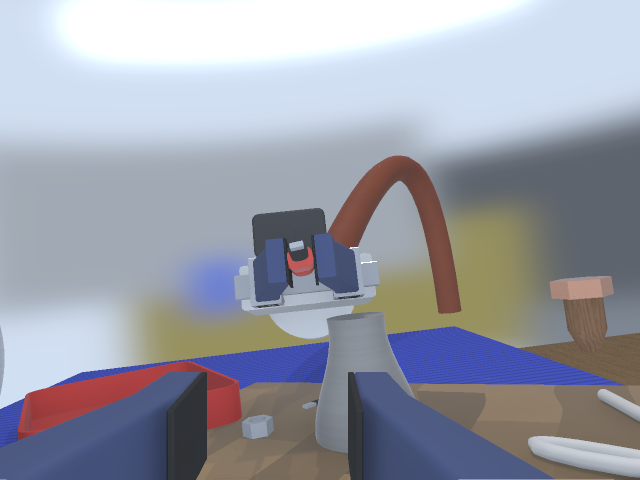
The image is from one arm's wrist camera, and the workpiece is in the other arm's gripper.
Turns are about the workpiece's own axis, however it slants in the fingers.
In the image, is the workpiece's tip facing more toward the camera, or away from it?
toward
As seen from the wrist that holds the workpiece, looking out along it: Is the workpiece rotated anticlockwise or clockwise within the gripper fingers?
clockwise
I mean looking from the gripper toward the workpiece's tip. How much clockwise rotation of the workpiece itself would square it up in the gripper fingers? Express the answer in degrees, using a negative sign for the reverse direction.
-7
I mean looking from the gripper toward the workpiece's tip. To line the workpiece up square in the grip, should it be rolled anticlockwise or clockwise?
anticlockwise
